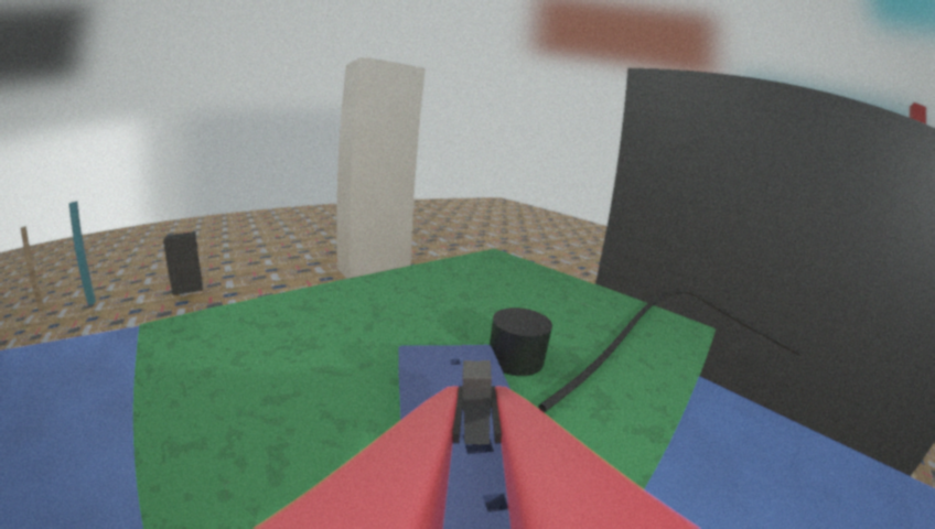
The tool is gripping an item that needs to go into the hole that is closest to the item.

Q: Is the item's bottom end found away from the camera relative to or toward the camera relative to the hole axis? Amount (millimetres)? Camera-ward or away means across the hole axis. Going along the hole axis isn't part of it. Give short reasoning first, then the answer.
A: Tip at [476, 435], hole at [478, 443]
Gap along the axis ≈ 4.3 mm
Pushed straight in, it lands at [475, 442]
Its miss has a component of 0.8 px away from the camera
Scale that way ≈ 1.62 px/mm
Offset = 0.8 / 1.62 = 0.5 mm
Answer: Away, 0.5 mm
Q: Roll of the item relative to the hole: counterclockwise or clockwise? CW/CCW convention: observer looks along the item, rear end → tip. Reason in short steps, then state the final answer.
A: Across its tip, its midline runs from [465, 435] to [488, 435]
Matched to the hole, that would run from [466, 437] to [487, 434]
So it's rolled about 12° clockwise
Answer: Clockwise
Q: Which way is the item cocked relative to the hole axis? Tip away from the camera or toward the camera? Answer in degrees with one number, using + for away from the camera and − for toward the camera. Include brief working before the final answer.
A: If it were straight, the item would be seen about 44° from end-on
It's seen about 40° from end-on
Its rear end leans 44 - 40 = 4° toward the camera, so its tip points away from the camera
Answer: 4
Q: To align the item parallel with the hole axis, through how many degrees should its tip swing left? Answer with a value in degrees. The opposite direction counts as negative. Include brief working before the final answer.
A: Tip at [476, 435]
30 mm back along its center line: [476, 385]
If it were straight, that would be at [484, 383]
The difference has a component of 7.3 px left
At about 2.63 px/mm, that's 7.3 / 2.63 = 2.8 mm
Its rear end leans asin(2.8 / 30) = 5° that way, so its tip points right
Answer: 5
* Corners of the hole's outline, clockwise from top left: [462, 434], [488, 432], [494, 451], [467, 454]
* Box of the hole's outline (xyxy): [462, 432, 494, 454]
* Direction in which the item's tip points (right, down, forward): [0.00, 0.93, 0.38]
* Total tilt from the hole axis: 7°
